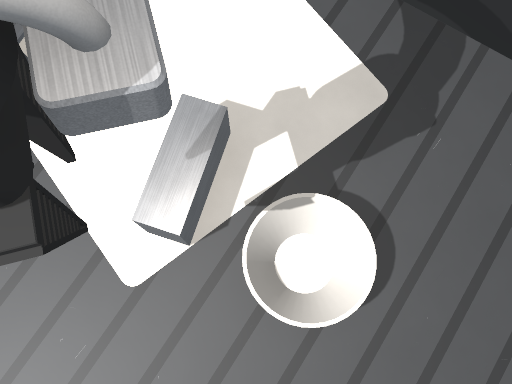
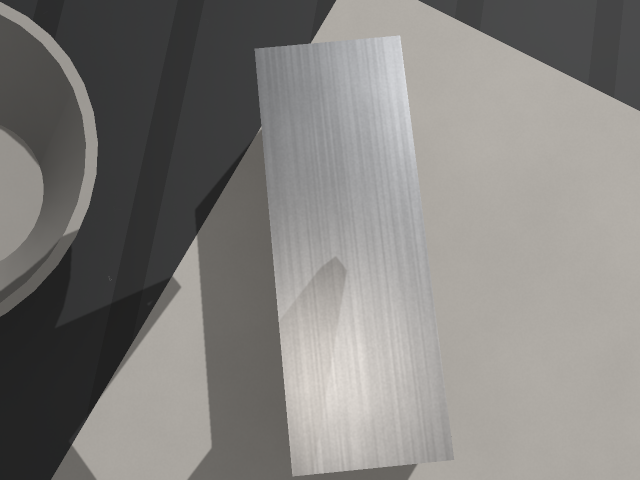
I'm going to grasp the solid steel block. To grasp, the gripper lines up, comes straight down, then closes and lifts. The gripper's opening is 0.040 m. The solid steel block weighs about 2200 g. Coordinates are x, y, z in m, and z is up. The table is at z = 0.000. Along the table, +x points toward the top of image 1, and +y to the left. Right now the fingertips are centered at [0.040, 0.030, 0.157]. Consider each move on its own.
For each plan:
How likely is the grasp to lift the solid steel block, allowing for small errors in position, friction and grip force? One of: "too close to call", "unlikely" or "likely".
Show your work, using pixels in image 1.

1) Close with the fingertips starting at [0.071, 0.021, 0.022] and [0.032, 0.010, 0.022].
Open fingertips: [146, 197] and [155, 240]
Their height above the table: 0.022 m
Way in: clear.
The fingers overlap it by 0.037 m from their tips.
They meet a corner or a slope.
That's too steep for friction to hold.
Answer: unlikely

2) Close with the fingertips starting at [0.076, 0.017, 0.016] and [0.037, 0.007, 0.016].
Open fingertips: [152, 193] and [161, 236]
Their height above the table: 0.016 m
Way in: a finger hits the solid steel block at [152, 226].
Answer: unlikely
